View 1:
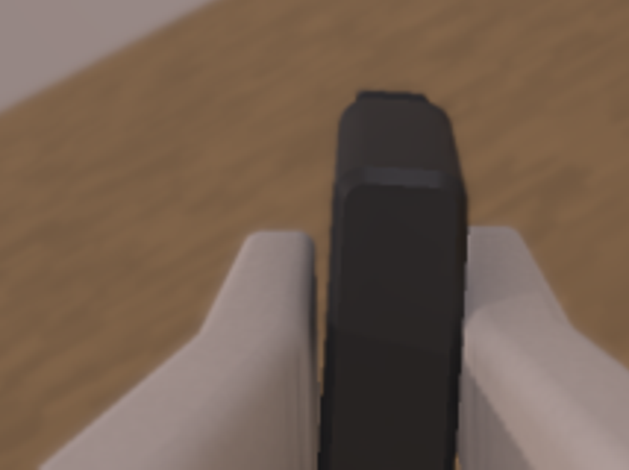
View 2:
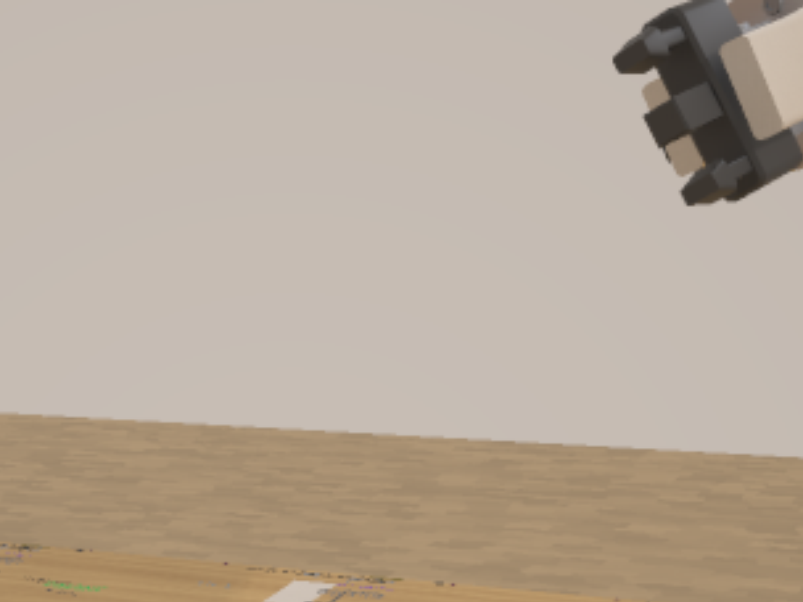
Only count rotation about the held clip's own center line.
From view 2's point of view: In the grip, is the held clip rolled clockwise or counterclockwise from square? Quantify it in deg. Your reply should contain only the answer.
Counterclockwise, 4.6°

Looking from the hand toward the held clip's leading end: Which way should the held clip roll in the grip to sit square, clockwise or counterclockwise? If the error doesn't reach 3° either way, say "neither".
Counterclockwise
